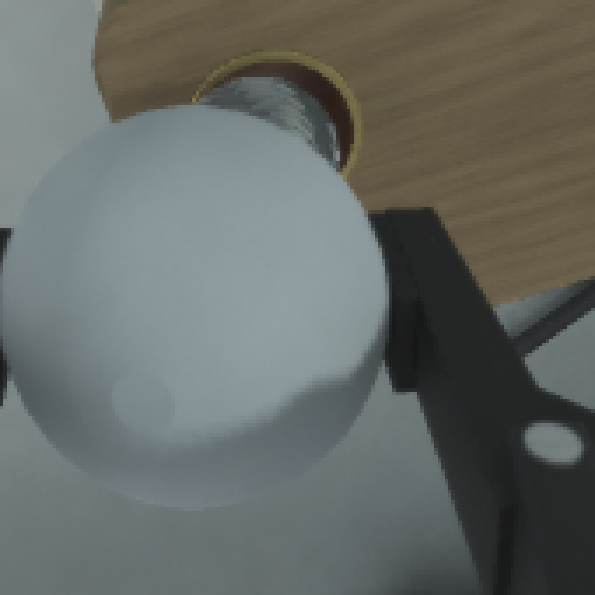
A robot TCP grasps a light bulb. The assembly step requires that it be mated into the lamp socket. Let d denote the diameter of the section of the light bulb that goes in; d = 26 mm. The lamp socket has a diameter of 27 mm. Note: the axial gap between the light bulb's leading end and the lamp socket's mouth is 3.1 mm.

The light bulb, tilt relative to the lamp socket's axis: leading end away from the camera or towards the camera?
away
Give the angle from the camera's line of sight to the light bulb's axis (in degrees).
20.8°
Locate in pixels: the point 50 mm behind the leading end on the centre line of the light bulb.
(199, 281)
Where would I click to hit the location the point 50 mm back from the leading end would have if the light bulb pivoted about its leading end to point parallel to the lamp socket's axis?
(299, 318)
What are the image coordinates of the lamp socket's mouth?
(273, 136)
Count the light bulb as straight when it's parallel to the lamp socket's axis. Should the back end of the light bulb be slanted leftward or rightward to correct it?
It should be slanted rightward.
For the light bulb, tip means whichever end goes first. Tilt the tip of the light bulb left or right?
Left
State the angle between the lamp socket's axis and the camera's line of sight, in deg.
24.2°
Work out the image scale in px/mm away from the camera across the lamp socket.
5.5
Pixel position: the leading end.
(262, 146)
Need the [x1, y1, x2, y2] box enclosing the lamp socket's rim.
[193, 60, 353, 208]
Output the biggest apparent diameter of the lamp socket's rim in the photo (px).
161 px
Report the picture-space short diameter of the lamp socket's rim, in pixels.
146 px
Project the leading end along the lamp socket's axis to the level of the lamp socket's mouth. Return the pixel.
(260, 139)
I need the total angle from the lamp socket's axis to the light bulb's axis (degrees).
14.6°
